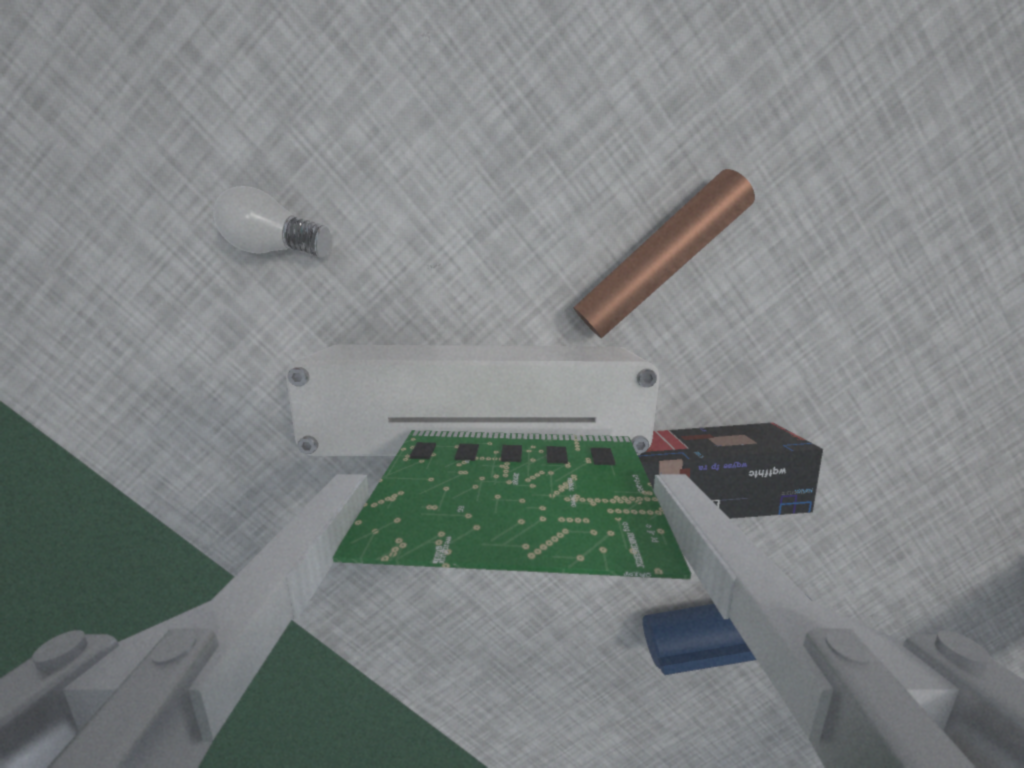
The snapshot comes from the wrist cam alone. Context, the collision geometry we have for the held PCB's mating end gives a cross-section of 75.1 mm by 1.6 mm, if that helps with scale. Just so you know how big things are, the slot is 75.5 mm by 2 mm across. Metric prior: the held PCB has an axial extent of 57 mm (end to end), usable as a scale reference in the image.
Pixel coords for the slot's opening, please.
(492, 420)

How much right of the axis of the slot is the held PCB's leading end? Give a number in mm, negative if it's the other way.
+8.9

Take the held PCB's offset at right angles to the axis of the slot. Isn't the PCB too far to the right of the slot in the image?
Yes

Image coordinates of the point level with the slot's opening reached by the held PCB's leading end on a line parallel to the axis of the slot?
(517, 426)

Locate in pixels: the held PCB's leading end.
(518, 434)

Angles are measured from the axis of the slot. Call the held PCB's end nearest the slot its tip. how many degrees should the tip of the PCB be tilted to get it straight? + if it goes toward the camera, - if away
-5.6°

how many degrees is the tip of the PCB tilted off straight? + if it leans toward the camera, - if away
+5.6°

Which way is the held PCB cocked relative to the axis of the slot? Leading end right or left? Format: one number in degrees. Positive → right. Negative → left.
+5.5

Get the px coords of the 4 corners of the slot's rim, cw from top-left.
(391, 417), (592, 417), (592, 422), (391, 422)

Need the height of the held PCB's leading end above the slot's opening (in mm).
7.9 mm

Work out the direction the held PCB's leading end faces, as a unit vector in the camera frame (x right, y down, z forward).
[0.06, -0.36, 0.93]

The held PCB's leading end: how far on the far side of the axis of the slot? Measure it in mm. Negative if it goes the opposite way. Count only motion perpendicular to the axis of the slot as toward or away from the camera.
+2.9

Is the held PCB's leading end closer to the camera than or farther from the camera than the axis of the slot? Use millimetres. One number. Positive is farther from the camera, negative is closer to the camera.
+2.9

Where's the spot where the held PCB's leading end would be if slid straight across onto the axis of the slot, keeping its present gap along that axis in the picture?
(492, 428)
